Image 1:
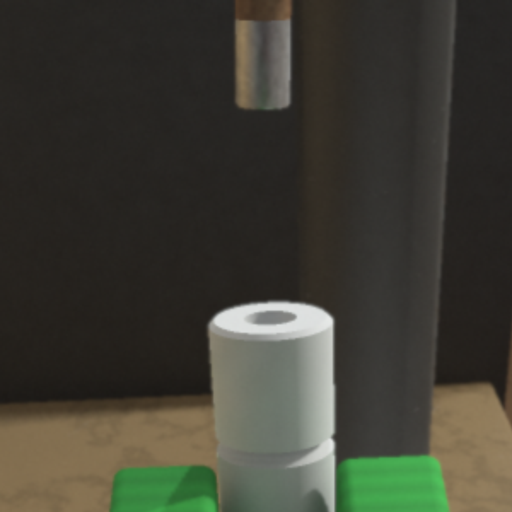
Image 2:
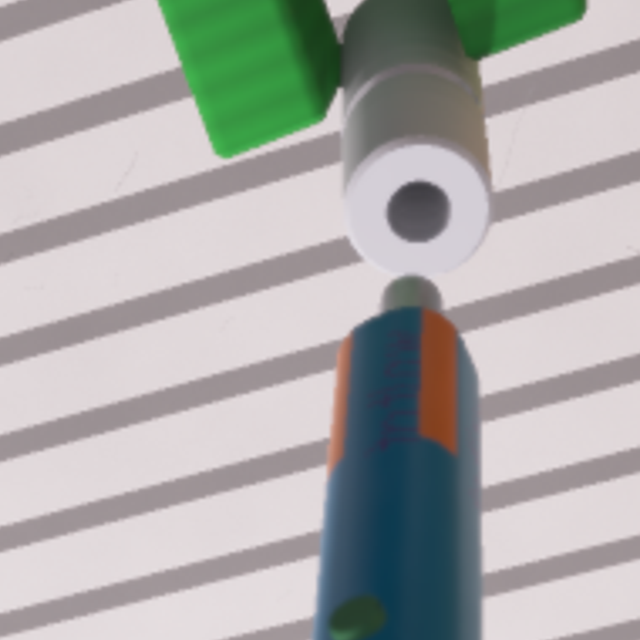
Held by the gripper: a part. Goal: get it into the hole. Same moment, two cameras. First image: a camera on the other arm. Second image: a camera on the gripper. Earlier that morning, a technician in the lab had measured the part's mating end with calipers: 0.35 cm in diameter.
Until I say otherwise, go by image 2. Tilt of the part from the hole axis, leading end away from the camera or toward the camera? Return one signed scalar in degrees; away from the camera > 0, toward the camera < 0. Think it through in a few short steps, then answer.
If it were straight, the part would be seen about 29° from end-on
It's seen about 29° from end-on
Its tail end leans 29 - 29 = 0°
So: 0

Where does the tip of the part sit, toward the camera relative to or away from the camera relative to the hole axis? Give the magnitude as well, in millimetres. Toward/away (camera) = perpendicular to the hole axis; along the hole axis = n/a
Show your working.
Image 2: leading end at (411, 302), hole at (418, 212)
Image 1: leading end at (263, 105), hole at (270, 317)
Let g be the gap along the axis, d the offset away from image 2's camera, and s the offset to the right in image 2
s ≈ -0.7 mm
In image 2 it looks 4.7 mm out along the axis: 0.45 g + 0.89 d = 4.7
In image 1 it looks 13.7 mm out along the axis: 0.97 g + 0.25 d + 0.07 s = 13.7
Solving: g = 14.7 mm, d = -2.2 mm
So: toward, 2.2 mm

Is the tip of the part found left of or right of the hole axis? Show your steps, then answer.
Leading end at (411, 302), hole at (418, 212)
Gap along the axis ≈ 14.8 mm
Pushed straight in, it lands at (404, 177)
Its miss has a component of 12.1 px left
Scale that way ≈ 16.55 px/mm
Offset = 12.1 / 16.55 = 0.7 mm
So: left

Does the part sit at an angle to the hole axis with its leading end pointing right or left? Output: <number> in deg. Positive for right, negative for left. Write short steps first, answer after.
Leading end at (411, 302)
30 mm back along its center line: (399, 622)
If it were straight, that would be at (428, 625)
The difference has a component of 29.2 px left
At about 21.24 px/mm, that's 29.2 / 21.24 = 1.4 mm
Its tail end leans asin(1.4 / 30) = 3° that way, so its leading end points right
So: 3
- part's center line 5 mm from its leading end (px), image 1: (263, 21)
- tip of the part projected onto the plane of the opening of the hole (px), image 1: (271, 326)

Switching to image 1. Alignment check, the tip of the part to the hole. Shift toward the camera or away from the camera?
away

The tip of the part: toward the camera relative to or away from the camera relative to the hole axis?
toward

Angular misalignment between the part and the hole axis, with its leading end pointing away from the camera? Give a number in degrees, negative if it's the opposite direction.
1
